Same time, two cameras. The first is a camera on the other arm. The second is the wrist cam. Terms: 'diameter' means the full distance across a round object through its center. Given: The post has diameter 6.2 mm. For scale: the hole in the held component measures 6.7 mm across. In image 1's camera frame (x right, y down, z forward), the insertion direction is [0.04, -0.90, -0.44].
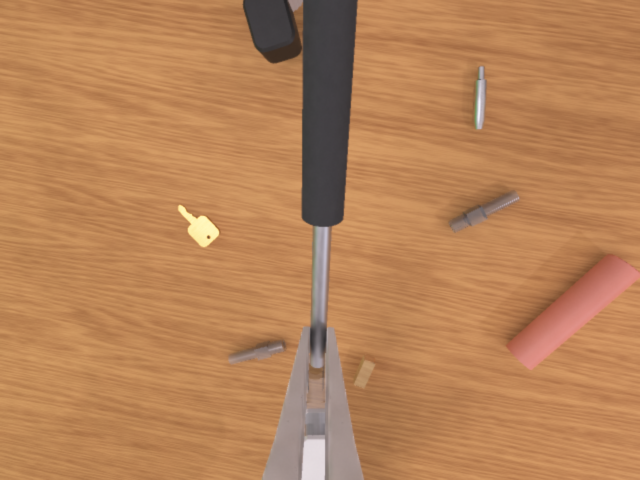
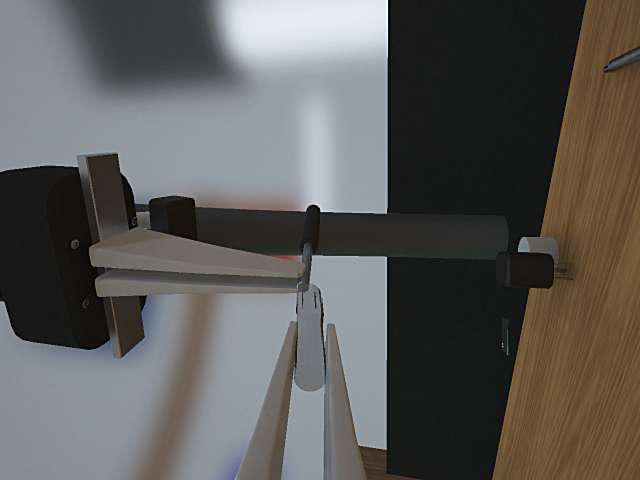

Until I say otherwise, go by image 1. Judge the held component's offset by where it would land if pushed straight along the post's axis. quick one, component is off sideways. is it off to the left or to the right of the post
to the left
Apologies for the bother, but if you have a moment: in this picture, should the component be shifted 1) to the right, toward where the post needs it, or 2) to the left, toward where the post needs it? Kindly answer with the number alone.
1
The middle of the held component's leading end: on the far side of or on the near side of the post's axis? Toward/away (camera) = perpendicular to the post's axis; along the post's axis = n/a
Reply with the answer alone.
Far side
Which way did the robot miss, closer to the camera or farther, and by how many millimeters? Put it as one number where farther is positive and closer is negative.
+3.3 mm
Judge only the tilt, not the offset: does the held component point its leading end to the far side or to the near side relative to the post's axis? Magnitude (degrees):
3.2 degrees to the near side
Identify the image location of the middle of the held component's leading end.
(315, 367)
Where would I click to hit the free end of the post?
(317, 362)
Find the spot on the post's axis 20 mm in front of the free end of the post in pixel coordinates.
(316, 397)
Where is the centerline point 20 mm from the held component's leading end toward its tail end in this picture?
(315, 398)
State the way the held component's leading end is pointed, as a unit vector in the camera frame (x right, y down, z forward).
[0.01, -0.87, -0.49]
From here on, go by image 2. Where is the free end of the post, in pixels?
(303, 287)
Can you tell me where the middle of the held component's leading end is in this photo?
(308, 294)
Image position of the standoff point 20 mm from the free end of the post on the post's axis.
(300, 307)
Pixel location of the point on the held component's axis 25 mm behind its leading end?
(309, 321)
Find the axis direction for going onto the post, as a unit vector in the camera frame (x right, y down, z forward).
[0.00, -0.30, 0.95]
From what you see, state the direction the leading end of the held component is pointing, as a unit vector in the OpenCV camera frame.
[-0.06, -0.28, 0.96]
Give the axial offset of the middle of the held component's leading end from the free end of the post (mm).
6.3
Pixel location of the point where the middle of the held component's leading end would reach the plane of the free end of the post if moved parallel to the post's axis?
(309, 288)
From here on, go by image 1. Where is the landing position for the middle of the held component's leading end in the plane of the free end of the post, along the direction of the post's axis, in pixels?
(315, 356)
